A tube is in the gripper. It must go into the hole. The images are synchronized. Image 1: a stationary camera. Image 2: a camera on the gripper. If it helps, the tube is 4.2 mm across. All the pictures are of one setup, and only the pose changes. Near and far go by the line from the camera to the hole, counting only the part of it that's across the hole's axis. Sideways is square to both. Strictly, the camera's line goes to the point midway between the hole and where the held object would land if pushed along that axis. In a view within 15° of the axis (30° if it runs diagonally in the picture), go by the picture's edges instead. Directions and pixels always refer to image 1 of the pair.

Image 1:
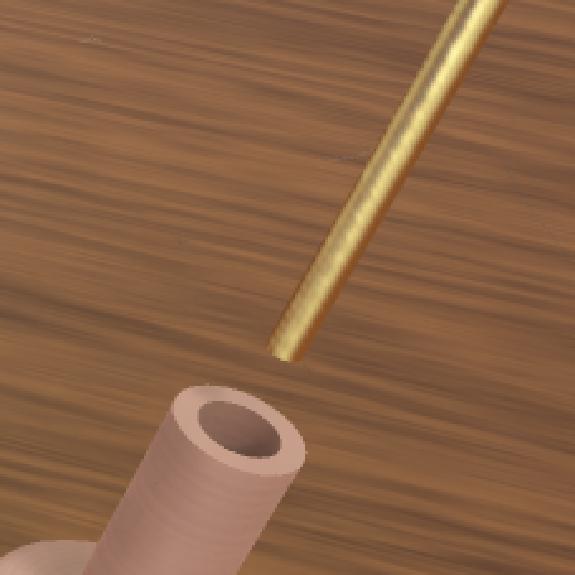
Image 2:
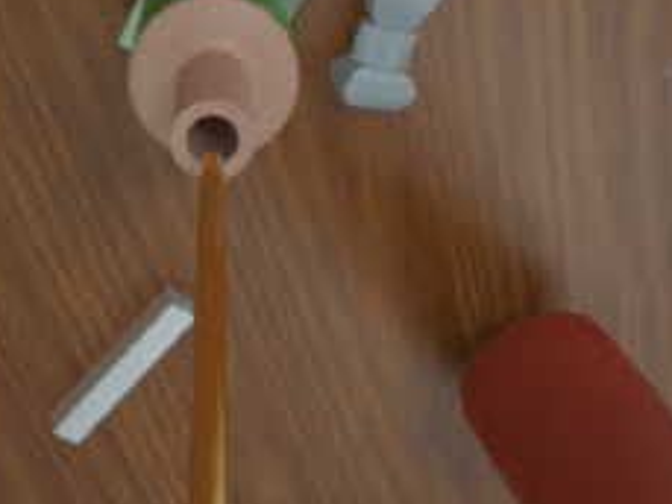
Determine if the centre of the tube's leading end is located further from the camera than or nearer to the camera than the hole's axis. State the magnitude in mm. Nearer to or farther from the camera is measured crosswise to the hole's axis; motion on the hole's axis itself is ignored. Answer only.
0.0 mm
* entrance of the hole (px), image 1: (239,429)
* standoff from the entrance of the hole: 11.4 mm

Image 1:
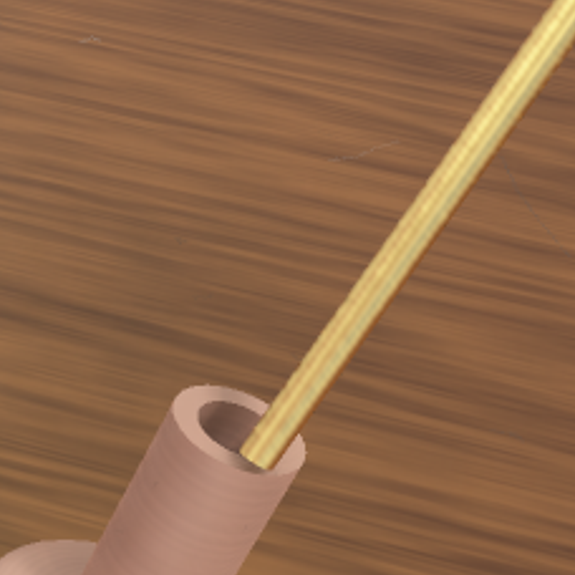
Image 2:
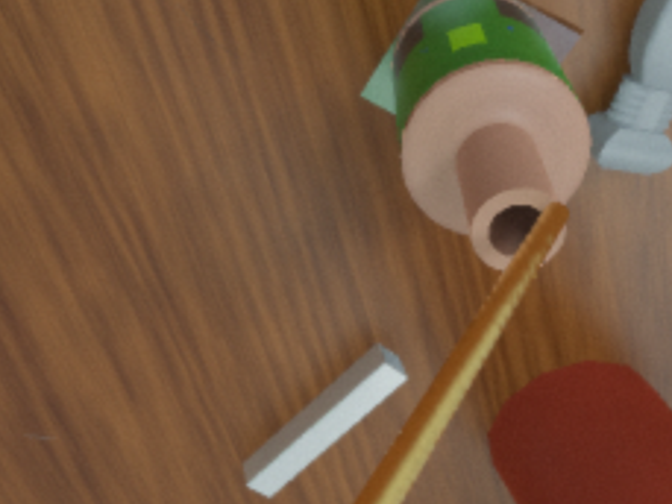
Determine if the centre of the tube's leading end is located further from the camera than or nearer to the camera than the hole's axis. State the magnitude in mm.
nearer, 6.0 mm
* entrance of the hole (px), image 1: (239,429)
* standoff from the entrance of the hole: 1.1 mm

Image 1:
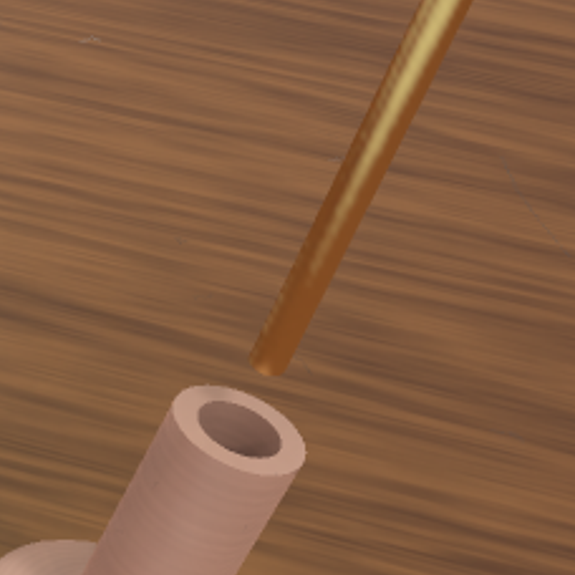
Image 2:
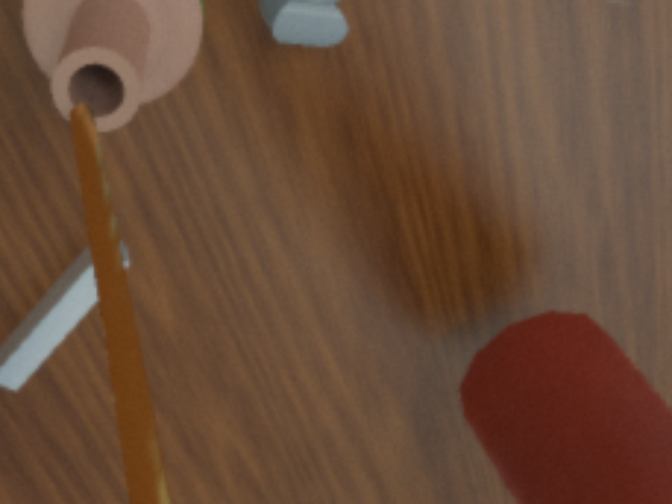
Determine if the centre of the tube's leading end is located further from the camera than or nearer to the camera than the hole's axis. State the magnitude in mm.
further, 1.9 mm
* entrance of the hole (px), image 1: (239,429)
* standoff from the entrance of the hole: 8.1 mm

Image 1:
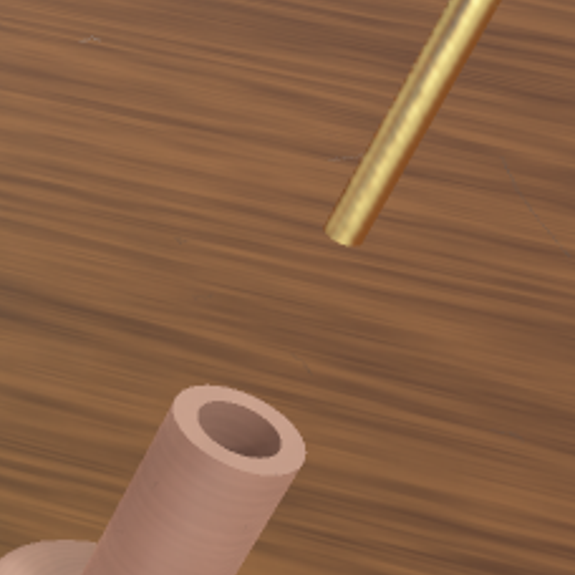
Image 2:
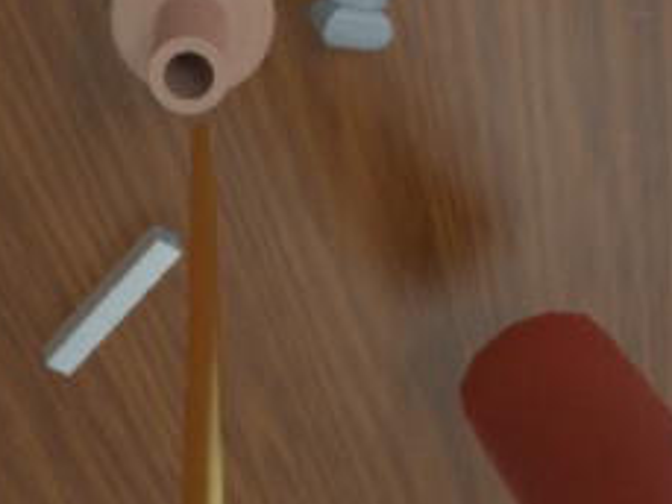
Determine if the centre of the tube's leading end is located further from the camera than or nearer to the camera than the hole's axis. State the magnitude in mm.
nearer, 3.1 mm
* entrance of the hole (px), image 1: (239,429)
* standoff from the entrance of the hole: 28.0 mm
